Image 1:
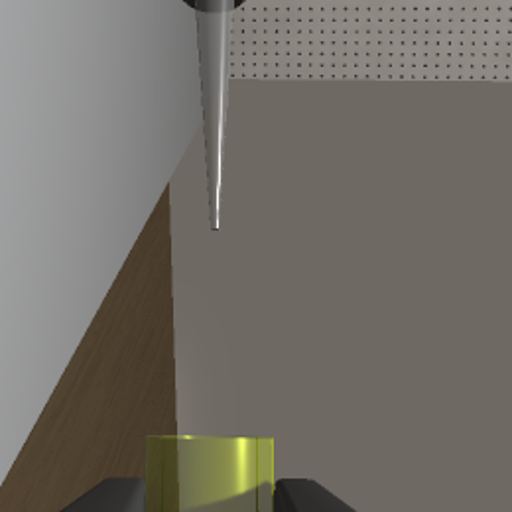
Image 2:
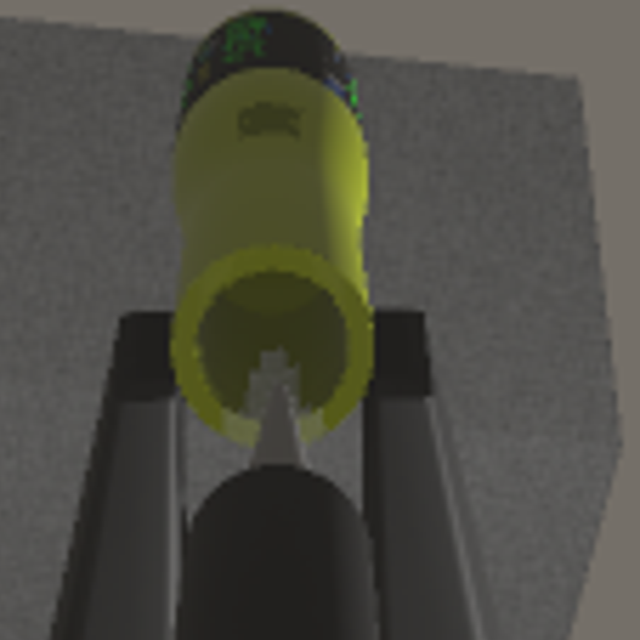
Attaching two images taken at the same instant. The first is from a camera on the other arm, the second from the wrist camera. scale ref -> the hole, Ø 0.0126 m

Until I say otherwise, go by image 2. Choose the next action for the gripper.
Shift the gripped part 4 mm down in the image. Then guide it straight in.
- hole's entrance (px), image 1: [210, 437]
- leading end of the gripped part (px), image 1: [215, 229]
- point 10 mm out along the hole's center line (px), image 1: [211, 358]
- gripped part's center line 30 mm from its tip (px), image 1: [214, 38]
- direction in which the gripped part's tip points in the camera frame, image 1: [0.00, 0.95, -0.32]
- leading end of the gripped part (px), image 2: [279, 390]
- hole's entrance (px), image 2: [272, 346]
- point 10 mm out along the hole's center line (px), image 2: [273, 380]
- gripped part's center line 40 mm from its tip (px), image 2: [277, 574]
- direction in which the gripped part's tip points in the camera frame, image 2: [0.01, 0.02, 1.00]
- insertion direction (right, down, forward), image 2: [0.00, 0.01, 1.00]
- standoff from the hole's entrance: 28 mm
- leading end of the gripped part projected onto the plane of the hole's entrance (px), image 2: [277, 294]
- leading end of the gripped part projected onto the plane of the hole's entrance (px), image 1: [213, 436]
